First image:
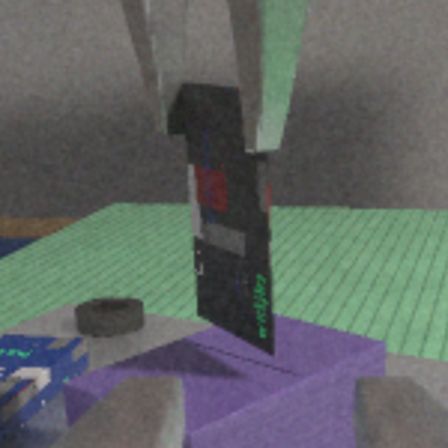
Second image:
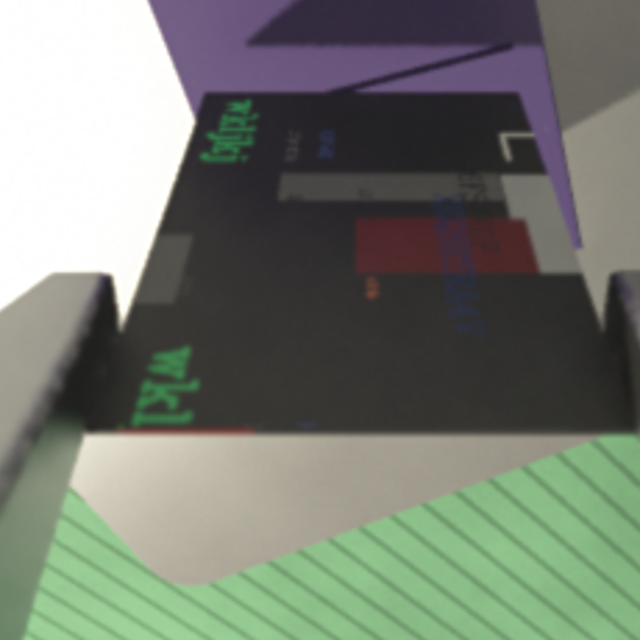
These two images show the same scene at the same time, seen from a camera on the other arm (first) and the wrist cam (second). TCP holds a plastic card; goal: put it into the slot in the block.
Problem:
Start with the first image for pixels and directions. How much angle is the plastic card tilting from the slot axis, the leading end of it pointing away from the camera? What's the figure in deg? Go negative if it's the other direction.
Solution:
0

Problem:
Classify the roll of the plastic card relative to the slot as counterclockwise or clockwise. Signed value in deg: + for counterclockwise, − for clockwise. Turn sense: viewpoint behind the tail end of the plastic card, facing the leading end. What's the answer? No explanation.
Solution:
-16

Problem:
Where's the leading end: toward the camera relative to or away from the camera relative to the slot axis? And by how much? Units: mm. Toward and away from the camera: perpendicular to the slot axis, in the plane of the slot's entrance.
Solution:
Toward, 1.6 mm

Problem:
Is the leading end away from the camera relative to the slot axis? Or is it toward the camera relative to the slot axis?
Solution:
Toward

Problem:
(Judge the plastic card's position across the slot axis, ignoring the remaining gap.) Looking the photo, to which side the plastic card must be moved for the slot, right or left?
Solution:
Right

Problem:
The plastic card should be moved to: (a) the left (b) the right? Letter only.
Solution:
b
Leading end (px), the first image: (233, 335)
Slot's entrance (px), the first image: (239, 357)
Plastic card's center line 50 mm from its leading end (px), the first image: (226, 196)
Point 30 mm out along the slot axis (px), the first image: (235, 277)
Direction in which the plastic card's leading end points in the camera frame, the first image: [0.03, 0.93, 0.36]
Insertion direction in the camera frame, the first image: [0.03, 0.93, 0.36]
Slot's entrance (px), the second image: (365, 84)
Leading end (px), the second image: (361, 93)
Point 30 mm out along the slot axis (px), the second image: (365, 157)
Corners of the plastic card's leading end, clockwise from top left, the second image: (213, 90), (510, 90), (509, 95), (213, 95)
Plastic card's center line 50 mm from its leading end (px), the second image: (361, 243)
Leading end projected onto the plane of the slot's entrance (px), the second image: (361, 73)
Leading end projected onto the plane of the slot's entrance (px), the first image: (235, 358)
